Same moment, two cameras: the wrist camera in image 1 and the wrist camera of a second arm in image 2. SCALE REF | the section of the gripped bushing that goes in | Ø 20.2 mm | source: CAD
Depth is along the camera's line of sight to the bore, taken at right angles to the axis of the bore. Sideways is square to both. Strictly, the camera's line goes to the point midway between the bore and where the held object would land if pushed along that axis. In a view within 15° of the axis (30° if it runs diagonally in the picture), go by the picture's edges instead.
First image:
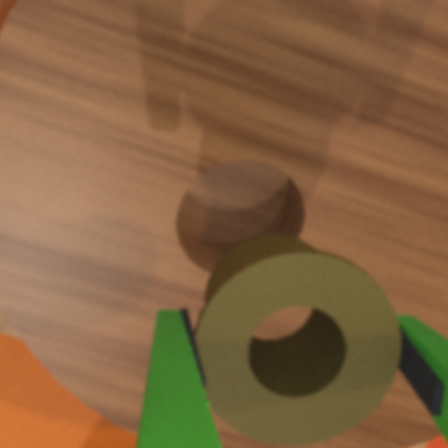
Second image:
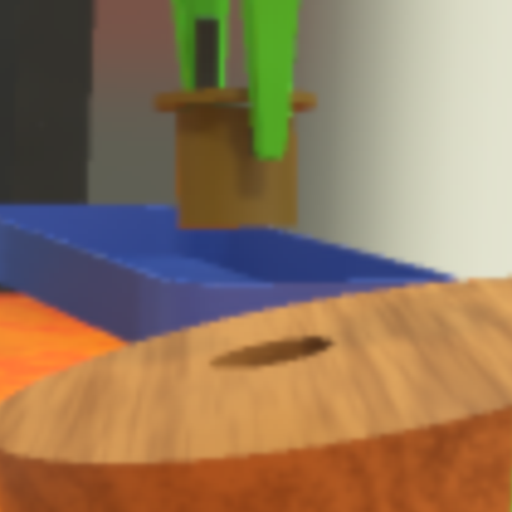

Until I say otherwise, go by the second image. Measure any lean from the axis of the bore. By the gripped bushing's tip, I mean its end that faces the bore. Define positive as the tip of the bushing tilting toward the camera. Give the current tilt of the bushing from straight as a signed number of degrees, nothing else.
7
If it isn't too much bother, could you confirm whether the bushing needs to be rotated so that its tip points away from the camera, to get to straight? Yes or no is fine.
Yes
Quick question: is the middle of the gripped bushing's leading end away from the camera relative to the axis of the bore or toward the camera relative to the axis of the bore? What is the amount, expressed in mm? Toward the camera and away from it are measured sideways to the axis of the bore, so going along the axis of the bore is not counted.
toward, 1.6 mm
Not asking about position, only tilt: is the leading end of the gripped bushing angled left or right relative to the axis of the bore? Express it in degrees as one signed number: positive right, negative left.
-9
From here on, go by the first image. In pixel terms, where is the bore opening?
(240, 220)
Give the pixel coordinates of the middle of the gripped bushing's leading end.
(271, 299)
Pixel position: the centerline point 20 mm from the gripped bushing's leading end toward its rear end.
(294, 347)
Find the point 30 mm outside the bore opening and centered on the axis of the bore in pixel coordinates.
(277, 310)
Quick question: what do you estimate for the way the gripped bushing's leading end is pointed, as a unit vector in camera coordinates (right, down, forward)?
[0.00, -0.32, 0.95]
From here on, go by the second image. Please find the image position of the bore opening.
(271, 352)
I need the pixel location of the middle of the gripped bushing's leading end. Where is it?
(237, 227)
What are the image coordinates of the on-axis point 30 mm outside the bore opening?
(241, 180)
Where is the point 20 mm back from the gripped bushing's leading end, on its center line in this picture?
(235, 107)
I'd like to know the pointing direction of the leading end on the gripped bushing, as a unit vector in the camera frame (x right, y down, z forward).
[0.02, 1.00, 0.03]
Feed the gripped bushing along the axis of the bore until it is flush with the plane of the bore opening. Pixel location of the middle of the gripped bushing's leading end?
(260, 356)
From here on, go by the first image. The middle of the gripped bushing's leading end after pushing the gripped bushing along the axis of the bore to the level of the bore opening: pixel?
(244, 233)
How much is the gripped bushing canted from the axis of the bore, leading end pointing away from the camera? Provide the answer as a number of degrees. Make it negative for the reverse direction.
11
